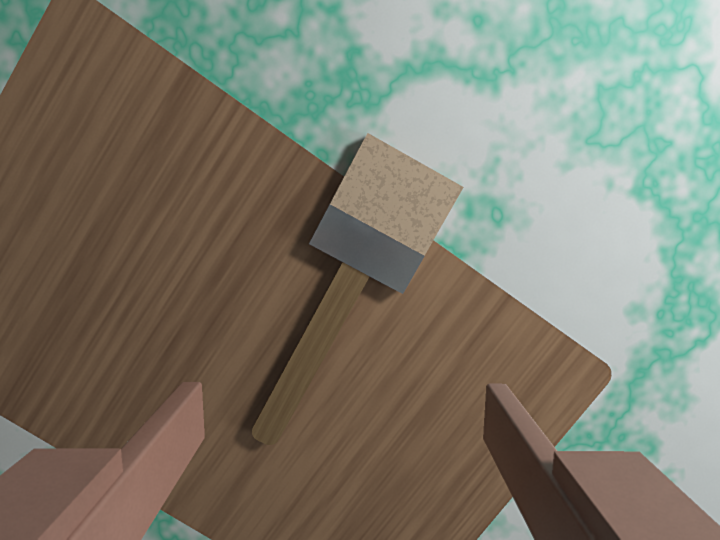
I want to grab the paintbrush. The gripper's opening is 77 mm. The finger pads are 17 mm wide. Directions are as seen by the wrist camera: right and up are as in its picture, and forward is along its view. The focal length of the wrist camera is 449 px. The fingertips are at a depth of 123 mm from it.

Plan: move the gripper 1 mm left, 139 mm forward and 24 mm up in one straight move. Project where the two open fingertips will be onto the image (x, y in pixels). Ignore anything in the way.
(285, 294) and (417, 295)

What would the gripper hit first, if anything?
Nothing

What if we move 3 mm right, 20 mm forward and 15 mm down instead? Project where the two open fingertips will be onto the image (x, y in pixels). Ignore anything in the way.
(233, 439) and (475, 440)

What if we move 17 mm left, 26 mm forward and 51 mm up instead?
(178, 231) and (411, 233)
